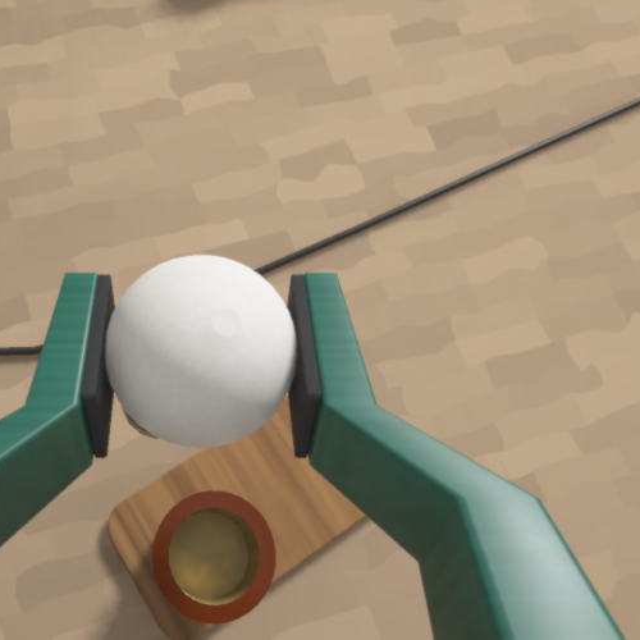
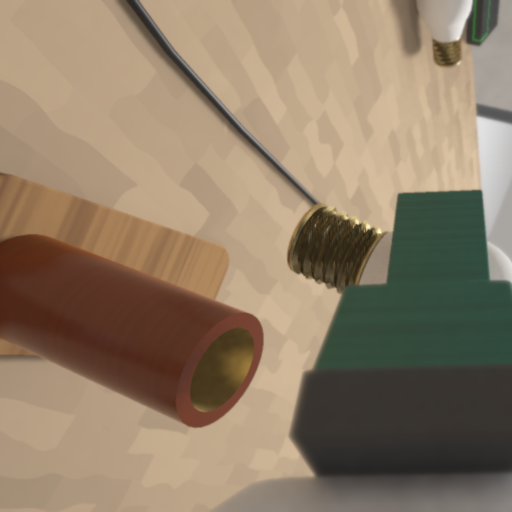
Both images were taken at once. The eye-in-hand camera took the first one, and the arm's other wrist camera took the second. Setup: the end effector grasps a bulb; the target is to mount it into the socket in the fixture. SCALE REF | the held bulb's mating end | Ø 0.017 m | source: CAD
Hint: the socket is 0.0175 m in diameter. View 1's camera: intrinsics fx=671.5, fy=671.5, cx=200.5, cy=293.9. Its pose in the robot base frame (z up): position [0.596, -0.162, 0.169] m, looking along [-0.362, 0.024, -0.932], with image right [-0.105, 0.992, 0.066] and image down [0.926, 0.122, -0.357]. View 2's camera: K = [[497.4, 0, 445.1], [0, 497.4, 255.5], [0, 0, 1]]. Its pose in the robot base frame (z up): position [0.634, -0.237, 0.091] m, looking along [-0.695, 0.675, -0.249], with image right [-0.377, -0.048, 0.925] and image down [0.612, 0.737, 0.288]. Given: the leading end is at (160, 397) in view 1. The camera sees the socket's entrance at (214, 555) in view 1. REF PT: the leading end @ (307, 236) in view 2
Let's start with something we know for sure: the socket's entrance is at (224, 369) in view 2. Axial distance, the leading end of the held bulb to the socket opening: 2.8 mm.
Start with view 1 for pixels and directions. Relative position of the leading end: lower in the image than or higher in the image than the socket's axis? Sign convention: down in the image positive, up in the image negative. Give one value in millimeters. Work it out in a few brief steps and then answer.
Leading end at (160, 397), socket at (214, 555)
Gap along the axis ≈ 2.8 mm
Pushed straight in, it lands at (160, 400)
Its miss has a component of 153.9 px up in the image
Scale that way ≈ 5.17 px/mm
Offset = 153.9 / 5.17 = 29.8 mm
So: -29.8

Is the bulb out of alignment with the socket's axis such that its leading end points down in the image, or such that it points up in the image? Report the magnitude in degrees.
0 deg

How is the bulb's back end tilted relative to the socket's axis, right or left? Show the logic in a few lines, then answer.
Leading end at (160, 397)
50 mm back along its center line: (225, 321)
If it were straight, that would be at (163, 317)
The difference has a component of 61.9 px right
At about 7.45 px/mm, that's 61.9 / 7.45 = 8.3 mm
Its back end leans asin(8.3 / 50) = 10° that way, so its leading end points left
So: right

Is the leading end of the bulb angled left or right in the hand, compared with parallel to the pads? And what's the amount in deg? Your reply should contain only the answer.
left, 13 deg

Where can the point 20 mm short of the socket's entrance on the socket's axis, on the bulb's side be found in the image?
(224, 555)

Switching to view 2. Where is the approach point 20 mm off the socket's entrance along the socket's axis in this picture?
(309, 405)

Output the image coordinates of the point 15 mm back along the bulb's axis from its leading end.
(368, 263)

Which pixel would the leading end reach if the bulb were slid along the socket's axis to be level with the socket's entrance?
(296, 233)

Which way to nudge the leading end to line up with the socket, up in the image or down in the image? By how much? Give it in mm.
down, 31.5 mm

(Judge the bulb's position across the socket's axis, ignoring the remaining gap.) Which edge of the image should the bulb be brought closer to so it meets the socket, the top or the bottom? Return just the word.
bottom
